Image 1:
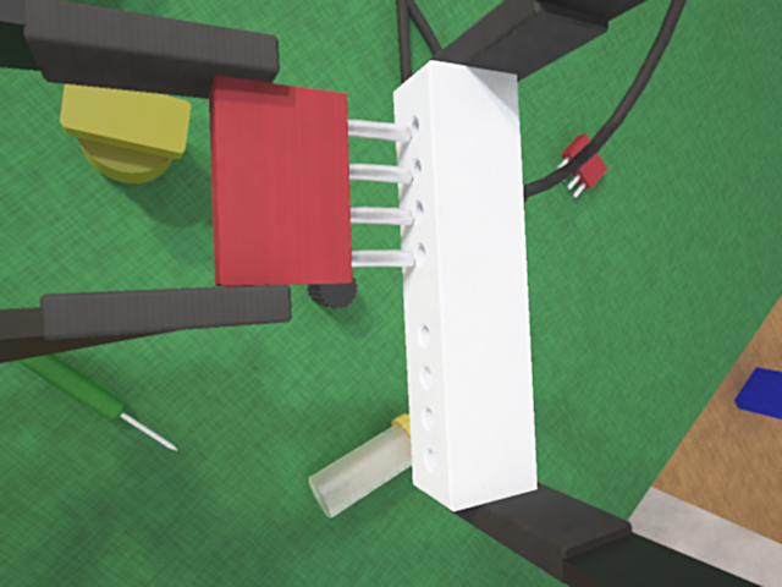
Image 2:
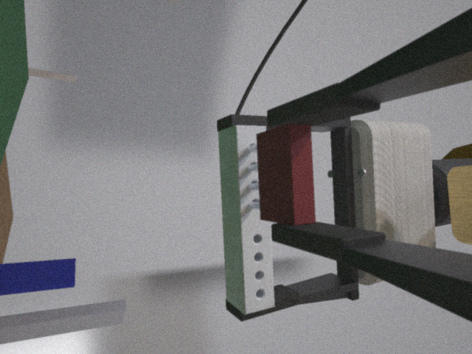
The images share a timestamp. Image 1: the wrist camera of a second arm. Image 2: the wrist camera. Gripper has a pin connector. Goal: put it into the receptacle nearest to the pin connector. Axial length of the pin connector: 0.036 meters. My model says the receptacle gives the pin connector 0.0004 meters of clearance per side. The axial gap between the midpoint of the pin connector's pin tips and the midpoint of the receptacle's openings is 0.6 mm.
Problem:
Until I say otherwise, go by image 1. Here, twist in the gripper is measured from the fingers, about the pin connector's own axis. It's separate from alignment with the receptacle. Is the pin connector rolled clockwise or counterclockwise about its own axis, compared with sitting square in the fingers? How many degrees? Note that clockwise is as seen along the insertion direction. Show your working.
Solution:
Across its leading end, its midline runs from [407, 126] to [411, 265]
Square in the fingers, that would run from [407, 126] to [411, 265]
So it's rolled about 0°
So: 0°
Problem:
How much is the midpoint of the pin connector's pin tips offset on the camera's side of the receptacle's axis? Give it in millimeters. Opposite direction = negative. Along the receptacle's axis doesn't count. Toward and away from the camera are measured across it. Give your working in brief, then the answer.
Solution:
Image 1: leading end at [409, 196], receptacle at [416, 191]
Image 2: leading end at [251, 177], receptacle at [254, 176]
Let g be the gap along the axis, d the offset away from image 1's camera, and s the offset downward in image 1
s ≈ 1.0 mm
In image 1 it looks 1.3 mm out along the axis: 0.88 g + 0.47 d = 1.3
In image 2 it looks -1.4 mm out along the axis: 0.49 g - 0.86 d - 0.16 s = -1.4
Solving: g = 0.5 mm, d = 1.8 mm
So: -1.8
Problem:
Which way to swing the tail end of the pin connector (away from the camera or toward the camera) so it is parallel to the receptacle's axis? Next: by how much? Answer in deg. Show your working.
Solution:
If it were straight, the pin connector would be seen about 63° from end-on
It's seen about 64° from end-on
Its tail end leans 64 - 63 = 1° away from the camera, so its leading end points toward the camera
So: 1° toward
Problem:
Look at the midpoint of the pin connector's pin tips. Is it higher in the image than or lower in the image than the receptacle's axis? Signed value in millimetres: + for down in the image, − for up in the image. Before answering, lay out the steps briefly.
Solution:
Leading end at [409, 196], receptacle at [416, 191]
Gap along the axis ≈ 0.6 mm
Pushed straight in, it lands at [411, 196]
Its miss has a component of 5.0 px down in the image
Scale that way ≈ 5.29 px/mm
Offset = 5.0 / 5.29 = 0.9 mm
So: 0.9
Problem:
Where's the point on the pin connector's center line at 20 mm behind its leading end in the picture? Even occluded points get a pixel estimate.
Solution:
[308, 191]
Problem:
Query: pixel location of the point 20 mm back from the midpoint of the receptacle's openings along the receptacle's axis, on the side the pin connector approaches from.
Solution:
[315, 187]
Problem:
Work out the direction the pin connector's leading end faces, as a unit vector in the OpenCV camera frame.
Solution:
[0.91, -0.03, 0.42]
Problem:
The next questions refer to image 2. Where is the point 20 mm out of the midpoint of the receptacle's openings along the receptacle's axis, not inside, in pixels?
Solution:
[280, 175]
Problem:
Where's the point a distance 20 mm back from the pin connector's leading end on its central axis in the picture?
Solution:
[276, 175]
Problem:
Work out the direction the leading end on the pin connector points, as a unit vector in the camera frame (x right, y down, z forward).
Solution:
[-0.42, 0.03, 0.91]
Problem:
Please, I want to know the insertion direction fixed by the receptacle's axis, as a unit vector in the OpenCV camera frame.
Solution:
[-0.44, 0.02, 0.90]
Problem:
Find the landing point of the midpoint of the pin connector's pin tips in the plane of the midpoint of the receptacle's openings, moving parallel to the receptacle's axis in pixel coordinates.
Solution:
[250, 177]
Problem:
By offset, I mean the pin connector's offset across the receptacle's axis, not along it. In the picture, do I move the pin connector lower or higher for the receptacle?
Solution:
Move it higher in the picture.
